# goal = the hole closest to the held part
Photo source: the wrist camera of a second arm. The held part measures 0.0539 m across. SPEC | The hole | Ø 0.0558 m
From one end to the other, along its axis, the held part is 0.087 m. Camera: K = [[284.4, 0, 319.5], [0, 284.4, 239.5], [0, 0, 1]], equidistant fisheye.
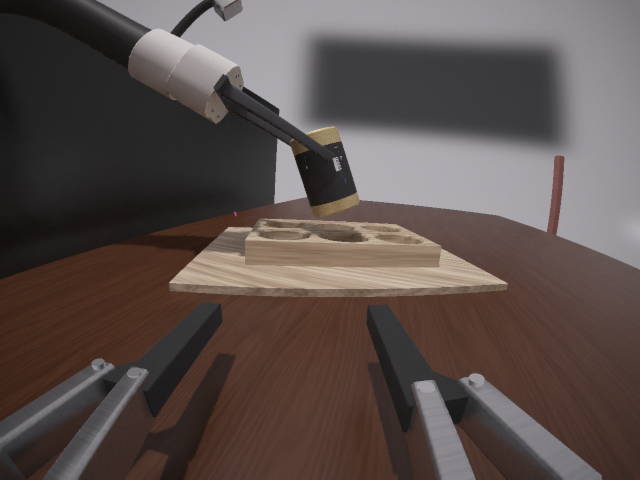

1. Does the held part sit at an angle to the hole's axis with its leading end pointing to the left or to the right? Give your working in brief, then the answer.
Leading end at [336, 209]
50 mm back along its center line: [323, 166]
If it were straight, that would be at [339, 164]
The difference has a component of 16.2 px to the left
At about 0.92 px/mm, that's 16.2 / 0.92 = 17.6 mm
Its top leans asin(17.6 / 50) = 21° that way, so its leading end points to the right
Answer: right
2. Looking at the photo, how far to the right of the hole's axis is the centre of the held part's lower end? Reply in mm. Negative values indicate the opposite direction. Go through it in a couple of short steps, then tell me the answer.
Leading end at [336, 209], hole at [343, 236]
Gap along the axis ≈ 27.6 mm
Pushed straight in, it lands at [335, 234]
Its miss has a component of 8.4 px to the left
Scale that way ≈ 0.9 px/mm
Offset = 8.4 / 0.9 = 9.3 mm
Answer: -9.3
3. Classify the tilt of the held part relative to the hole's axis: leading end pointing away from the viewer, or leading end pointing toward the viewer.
away
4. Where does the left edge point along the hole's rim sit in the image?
[318, 234]
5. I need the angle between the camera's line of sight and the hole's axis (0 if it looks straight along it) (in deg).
79°
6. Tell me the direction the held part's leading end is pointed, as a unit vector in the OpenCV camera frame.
[0.30, 0.92, 0.24]
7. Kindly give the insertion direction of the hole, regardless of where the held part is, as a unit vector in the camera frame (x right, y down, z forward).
[-0.06, 0.98, 0.21]
